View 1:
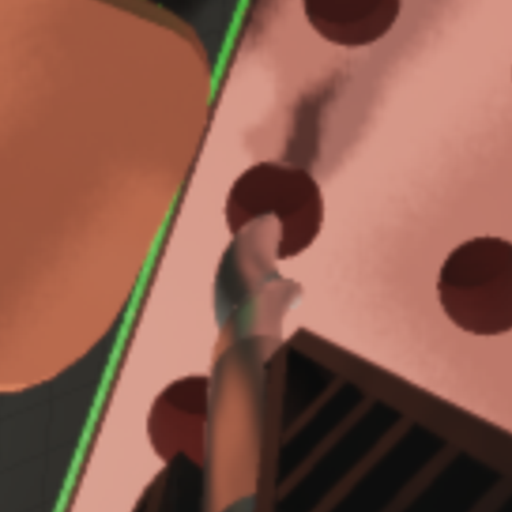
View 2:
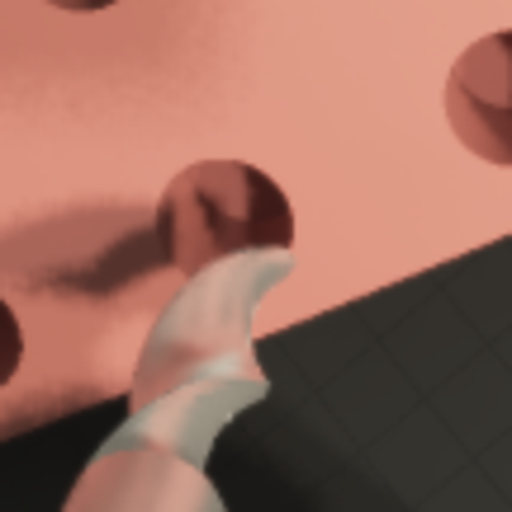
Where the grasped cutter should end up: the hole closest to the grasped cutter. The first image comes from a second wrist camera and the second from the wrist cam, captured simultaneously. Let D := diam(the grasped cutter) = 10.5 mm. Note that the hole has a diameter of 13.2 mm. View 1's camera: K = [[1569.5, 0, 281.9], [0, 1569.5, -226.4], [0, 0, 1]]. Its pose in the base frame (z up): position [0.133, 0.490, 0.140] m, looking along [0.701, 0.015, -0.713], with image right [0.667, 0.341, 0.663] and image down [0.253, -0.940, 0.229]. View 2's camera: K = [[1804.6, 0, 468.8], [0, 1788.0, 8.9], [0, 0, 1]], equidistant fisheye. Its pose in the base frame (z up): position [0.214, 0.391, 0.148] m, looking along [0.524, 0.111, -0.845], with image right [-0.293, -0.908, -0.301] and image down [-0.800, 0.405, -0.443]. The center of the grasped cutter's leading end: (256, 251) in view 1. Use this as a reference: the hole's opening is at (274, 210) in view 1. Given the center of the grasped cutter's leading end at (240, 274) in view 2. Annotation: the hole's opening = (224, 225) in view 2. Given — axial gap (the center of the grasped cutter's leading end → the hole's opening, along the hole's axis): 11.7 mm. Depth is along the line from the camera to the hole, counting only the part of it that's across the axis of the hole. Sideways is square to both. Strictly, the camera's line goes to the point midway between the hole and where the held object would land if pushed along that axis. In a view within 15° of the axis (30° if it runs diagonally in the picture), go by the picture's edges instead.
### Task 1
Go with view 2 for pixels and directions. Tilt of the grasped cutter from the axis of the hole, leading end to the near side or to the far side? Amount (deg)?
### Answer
0 degrees
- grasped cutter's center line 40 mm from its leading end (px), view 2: (159, 487)
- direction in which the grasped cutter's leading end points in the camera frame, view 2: [0.02, -0.22, 0.97]
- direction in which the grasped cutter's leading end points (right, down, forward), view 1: [-0.03, 0.01, 1.00]
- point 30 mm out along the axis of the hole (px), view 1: (280, 282)
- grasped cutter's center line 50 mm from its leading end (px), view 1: (262, 412)
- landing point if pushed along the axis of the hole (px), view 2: (258, 229)
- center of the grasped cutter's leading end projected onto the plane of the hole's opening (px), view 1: (255, 225)
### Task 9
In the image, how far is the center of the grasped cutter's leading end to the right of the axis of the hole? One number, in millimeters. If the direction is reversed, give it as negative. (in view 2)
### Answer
+3
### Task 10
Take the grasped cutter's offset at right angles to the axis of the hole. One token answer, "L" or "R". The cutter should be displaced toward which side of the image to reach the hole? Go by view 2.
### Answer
L
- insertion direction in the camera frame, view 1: [-0.03, 0.01, 1.00]
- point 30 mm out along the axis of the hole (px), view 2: (168, 352)
